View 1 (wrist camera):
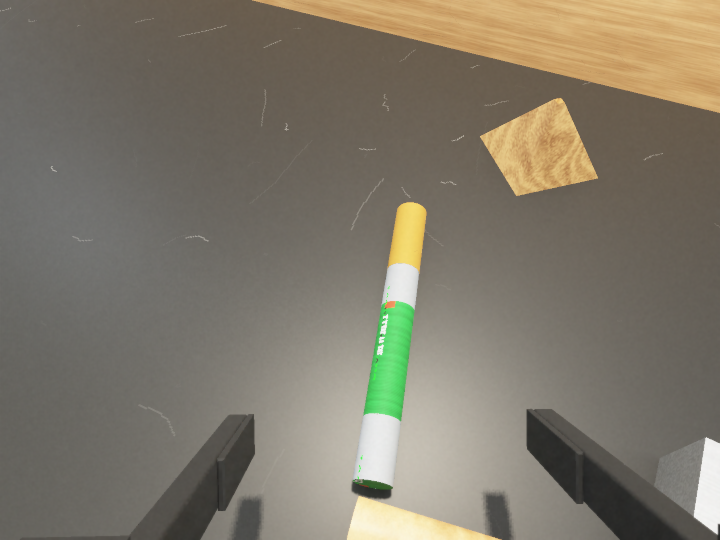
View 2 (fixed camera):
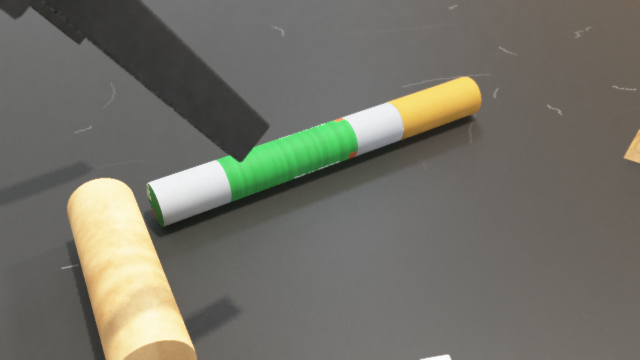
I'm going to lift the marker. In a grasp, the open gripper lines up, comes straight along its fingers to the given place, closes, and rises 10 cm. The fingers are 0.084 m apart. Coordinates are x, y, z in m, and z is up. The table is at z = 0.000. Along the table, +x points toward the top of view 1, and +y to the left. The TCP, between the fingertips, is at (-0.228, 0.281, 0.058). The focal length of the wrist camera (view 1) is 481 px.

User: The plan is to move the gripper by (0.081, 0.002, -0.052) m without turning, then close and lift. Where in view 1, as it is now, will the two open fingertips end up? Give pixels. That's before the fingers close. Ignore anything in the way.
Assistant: (290, 295) and (460, 293)

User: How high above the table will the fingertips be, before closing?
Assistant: 0.006 m

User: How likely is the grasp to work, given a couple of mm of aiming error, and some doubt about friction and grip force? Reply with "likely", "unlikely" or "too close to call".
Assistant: likely

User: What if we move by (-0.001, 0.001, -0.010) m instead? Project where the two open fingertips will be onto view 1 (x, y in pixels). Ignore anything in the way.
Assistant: (257, 444) and (515, 439)

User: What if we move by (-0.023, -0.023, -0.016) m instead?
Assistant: (330, 523) and (601, 517)

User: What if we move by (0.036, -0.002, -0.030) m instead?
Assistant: (285, 362) and (493, 358)

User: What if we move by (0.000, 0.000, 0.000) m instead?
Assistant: (256, 433) and (527, 428)
